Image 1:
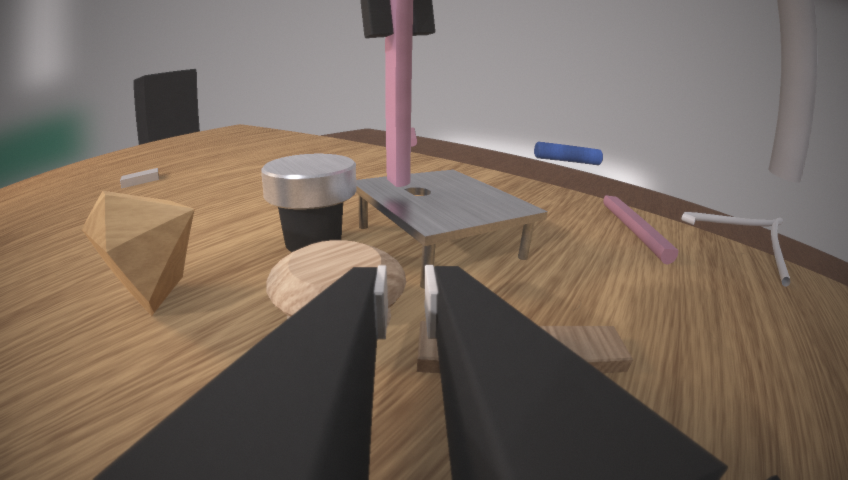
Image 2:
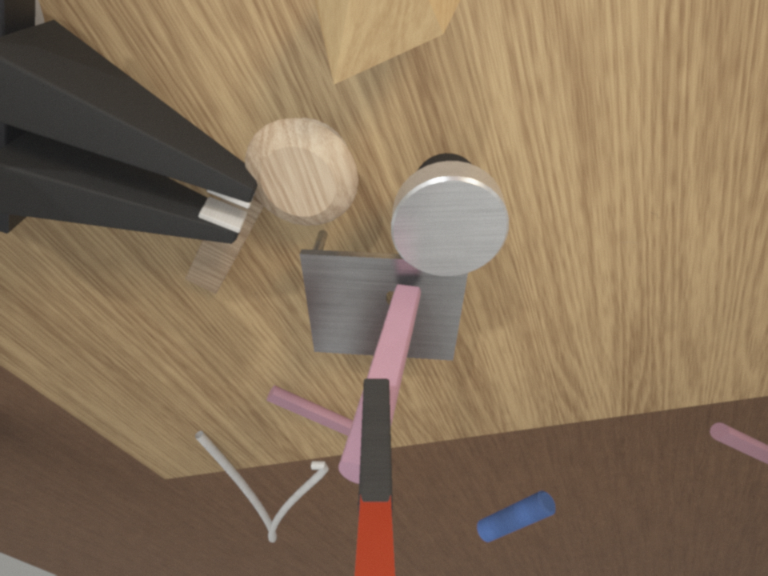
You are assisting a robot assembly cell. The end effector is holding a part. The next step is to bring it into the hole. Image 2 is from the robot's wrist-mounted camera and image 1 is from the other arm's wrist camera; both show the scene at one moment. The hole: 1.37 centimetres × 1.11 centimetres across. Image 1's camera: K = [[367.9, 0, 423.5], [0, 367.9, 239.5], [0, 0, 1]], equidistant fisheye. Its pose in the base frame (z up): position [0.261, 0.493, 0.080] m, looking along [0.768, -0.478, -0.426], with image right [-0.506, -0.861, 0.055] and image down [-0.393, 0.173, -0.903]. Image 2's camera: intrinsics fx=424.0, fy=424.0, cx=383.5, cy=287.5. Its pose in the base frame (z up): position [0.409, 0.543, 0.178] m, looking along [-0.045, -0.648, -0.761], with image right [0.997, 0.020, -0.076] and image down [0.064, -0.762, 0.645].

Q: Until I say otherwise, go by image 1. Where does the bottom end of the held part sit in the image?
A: (397, 181)
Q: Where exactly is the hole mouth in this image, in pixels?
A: (417, 191)
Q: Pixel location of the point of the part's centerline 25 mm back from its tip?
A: (397, 131)
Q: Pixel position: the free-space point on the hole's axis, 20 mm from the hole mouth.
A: (419, 151)
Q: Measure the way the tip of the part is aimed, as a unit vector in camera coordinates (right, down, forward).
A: [-0.03, 0.82, 0.57]
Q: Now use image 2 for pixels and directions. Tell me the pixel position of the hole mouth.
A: (399, 298)
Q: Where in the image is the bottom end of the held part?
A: (407, 292)
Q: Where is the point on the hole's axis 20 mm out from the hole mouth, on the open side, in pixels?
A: (397, 328)
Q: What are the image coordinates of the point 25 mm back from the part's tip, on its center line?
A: (398, 325)
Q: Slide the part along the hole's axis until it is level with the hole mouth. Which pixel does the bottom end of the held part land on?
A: (408, 284)
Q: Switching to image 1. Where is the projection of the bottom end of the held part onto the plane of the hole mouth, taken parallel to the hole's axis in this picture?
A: (397, 191)
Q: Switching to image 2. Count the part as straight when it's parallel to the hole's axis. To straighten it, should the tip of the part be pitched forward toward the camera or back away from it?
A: The tip should be pitched forward toward the camera.
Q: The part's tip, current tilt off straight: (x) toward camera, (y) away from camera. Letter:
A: y
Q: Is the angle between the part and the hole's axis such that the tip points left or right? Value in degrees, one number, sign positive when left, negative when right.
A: -7.1
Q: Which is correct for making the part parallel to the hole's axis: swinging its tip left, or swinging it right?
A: Left
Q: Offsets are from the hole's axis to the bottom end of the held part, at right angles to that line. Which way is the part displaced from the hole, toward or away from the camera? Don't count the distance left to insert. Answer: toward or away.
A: toward
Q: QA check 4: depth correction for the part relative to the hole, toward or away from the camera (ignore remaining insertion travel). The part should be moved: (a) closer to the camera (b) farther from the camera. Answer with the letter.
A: b
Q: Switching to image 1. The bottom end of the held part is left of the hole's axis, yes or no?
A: Yes
